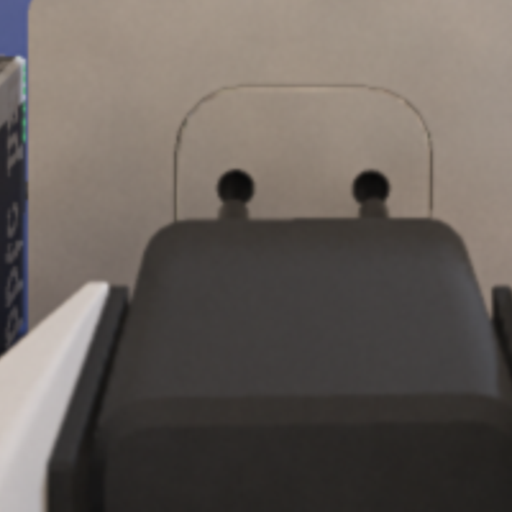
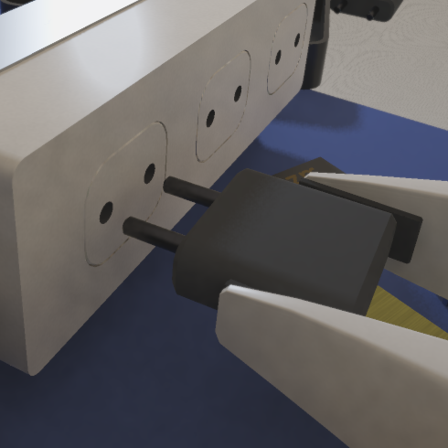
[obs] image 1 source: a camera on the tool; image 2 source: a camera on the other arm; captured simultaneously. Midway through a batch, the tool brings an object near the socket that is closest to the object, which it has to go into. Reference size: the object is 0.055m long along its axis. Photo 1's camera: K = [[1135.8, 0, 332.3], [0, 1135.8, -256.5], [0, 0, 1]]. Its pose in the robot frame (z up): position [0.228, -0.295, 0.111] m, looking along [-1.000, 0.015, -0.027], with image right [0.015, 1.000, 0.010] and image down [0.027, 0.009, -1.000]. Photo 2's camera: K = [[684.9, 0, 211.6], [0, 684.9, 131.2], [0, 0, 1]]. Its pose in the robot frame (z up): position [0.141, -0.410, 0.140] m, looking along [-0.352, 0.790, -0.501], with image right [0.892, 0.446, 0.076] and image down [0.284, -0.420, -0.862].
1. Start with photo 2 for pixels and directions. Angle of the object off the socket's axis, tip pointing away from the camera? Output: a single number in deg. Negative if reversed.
-1
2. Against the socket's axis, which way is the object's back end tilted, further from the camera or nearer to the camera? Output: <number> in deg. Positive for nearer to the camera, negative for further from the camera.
-1
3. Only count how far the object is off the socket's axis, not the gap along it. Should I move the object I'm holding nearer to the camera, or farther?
I should move it nearer.
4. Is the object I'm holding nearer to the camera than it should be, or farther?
It's farther than it should be.
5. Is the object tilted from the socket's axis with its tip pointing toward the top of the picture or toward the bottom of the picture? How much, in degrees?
Down, 1°
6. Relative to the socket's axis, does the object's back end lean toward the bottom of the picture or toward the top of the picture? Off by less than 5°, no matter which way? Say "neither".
neither
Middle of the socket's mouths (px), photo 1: (303, 188)
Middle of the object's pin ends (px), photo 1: (303, 213)
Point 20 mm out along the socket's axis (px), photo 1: (301, 256)
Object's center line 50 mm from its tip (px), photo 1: (311, 450)
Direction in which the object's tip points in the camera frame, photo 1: [-0.04, -0.03, 1.00]
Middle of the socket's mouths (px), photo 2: (128, 192)
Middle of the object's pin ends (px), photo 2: (147, 203)
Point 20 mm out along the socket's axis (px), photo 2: (203, 219)
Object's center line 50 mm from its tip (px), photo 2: (351, 275)
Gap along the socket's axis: 5.0 mm
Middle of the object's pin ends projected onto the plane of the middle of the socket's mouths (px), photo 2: (129, 196)
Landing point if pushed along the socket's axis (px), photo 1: (304, 197)
